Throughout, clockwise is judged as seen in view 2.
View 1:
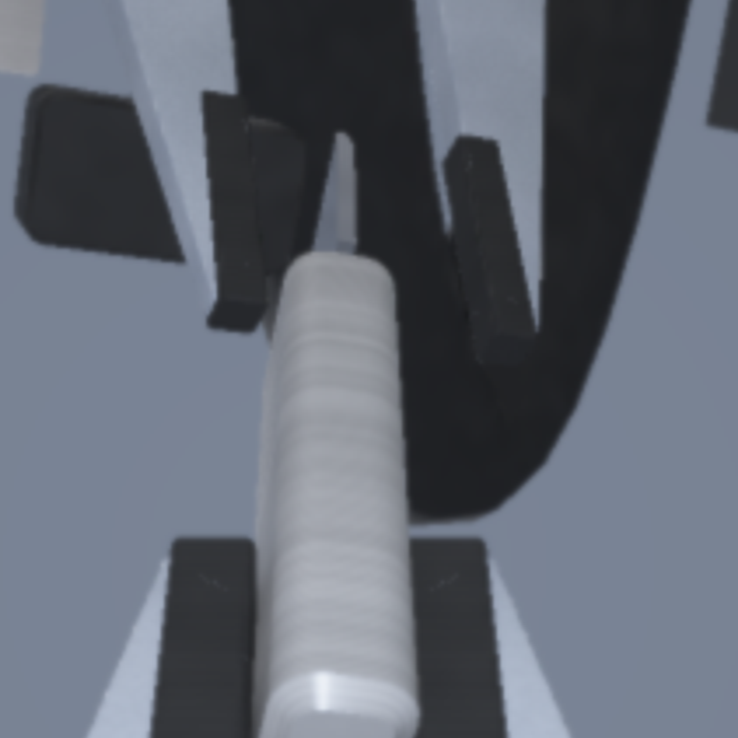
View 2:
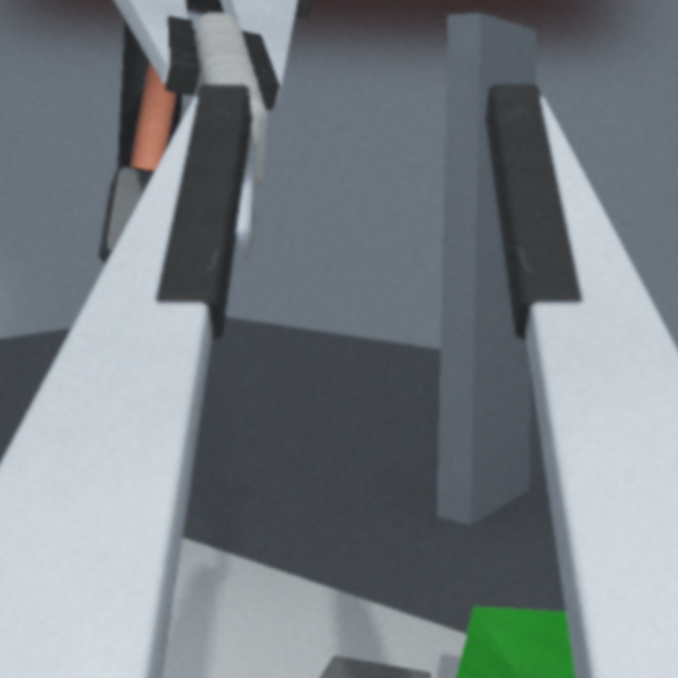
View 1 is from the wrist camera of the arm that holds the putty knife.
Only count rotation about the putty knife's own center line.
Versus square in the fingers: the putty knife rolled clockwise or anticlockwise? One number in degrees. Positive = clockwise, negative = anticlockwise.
-11
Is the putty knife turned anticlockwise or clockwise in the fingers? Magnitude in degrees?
anticlockwise, 11 degrees
